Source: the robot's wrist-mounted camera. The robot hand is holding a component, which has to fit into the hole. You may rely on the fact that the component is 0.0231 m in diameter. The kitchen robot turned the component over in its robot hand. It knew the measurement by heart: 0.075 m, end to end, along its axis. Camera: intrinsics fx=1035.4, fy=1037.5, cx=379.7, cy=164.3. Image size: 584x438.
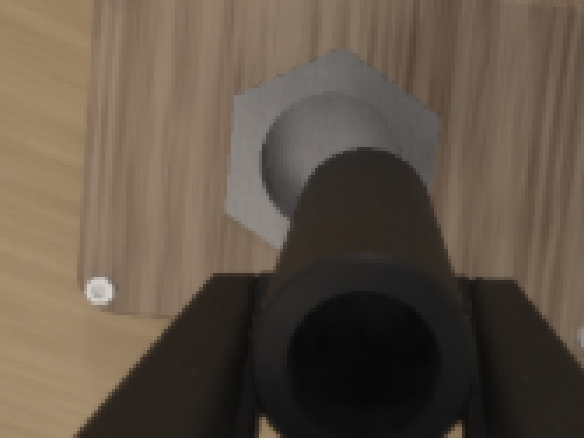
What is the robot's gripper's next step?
Shift the component 6.6 mm left and 4.5 mm up in the image. Then guide it straight in.
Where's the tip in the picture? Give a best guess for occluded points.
x=364, y=214
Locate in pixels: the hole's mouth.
x=331, y=164
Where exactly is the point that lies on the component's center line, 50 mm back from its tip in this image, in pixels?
x=363, y=296
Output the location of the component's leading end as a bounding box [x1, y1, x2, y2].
[297, 147, 431, 279]
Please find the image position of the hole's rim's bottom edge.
x=332, y=234
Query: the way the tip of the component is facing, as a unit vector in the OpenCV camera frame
[-0.01, -0.16, 0.99]
